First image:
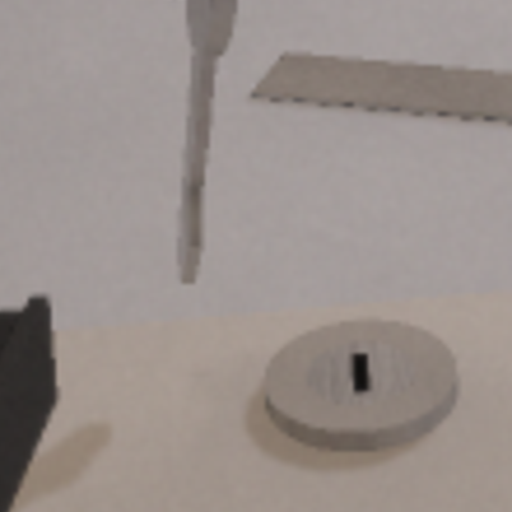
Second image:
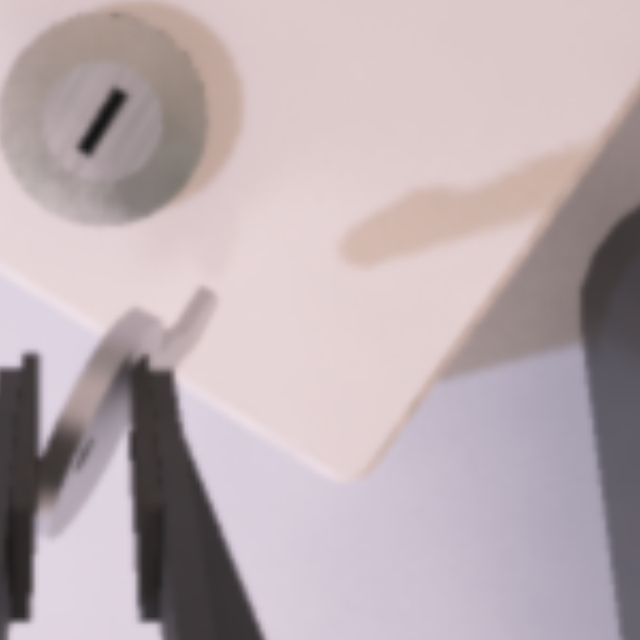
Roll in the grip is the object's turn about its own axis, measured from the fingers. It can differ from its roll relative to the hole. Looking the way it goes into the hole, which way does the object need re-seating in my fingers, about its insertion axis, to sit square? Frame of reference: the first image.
Counterclockwise
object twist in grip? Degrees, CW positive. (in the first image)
+20°
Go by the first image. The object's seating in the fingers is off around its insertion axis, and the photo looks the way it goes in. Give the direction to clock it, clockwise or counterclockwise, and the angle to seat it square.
counterclockwise, 20°
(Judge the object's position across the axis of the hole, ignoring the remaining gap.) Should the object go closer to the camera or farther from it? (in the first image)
Closer
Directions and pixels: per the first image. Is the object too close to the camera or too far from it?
Too far
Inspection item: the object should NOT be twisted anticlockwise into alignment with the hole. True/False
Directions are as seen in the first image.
True
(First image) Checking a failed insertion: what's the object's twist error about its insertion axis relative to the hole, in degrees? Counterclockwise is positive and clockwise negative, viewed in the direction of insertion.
10°
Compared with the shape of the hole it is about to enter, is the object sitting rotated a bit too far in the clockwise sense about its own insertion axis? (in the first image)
No
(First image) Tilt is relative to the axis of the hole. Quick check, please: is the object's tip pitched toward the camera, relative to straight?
Yes
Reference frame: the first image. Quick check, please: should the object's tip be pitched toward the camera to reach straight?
No
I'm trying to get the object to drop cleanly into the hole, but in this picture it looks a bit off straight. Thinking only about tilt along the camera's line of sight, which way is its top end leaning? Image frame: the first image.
Away from the camera
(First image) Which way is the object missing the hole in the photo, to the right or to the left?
It's missing it to the left.
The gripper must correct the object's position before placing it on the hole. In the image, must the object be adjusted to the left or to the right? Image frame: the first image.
To the right
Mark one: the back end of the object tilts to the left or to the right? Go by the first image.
right
